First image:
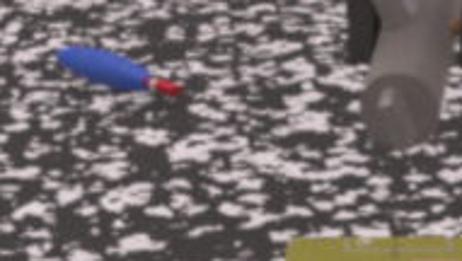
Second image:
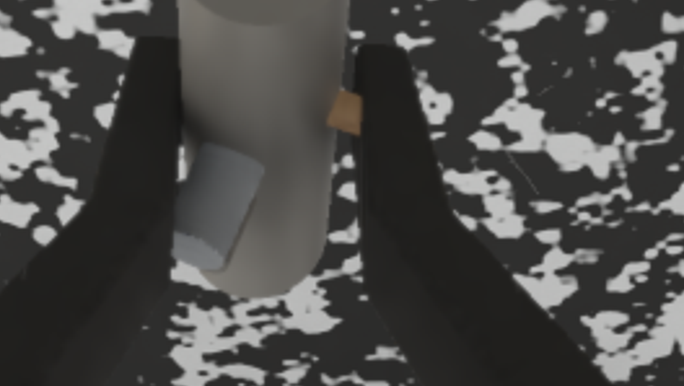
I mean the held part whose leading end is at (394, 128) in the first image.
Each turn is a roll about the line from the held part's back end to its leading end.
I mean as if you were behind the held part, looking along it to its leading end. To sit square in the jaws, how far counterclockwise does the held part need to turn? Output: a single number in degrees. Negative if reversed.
+21
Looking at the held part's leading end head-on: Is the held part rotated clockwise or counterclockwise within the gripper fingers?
counterclockwise
